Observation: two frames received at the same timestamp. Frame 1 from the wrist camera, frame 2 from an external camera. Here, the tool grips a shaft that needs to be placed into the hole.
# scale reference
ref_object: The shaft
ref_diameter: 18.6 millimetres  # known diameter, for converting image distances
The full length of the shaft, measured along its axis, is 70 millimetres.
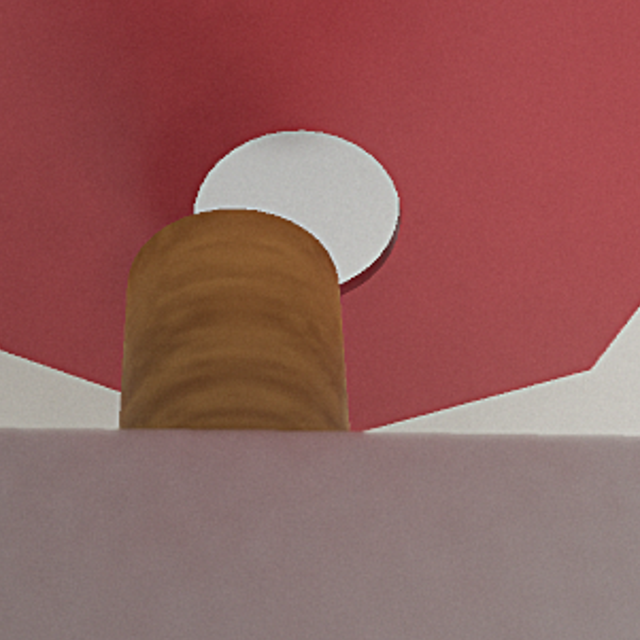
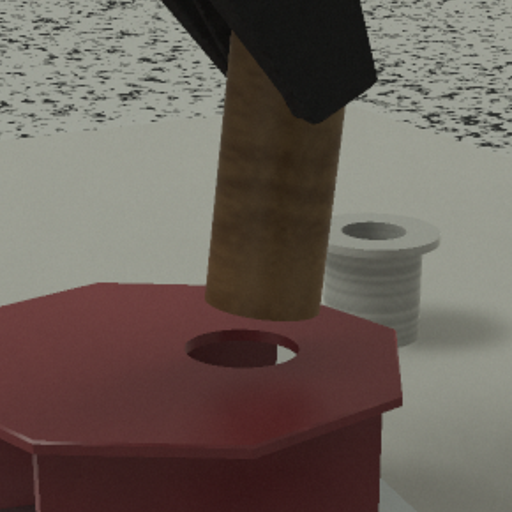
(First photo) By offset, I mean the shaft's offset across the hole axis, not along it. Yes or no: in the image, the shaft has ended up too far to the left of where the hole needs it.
Yes
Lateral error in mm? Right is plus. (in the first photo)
-5.8 mm
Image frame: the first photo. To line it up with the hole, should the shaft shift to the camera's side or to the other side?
the camera's side
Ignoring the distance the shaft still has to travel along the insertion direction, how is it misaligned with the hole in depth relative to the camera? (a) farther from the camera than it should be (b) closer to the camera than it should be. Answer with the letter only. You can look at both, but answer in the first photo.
a
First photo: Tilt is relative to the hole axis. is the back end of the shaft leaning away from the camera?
yes
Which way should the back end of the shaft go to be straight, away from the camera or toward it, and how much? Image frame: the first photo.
Toward the camera, 7 degrees.
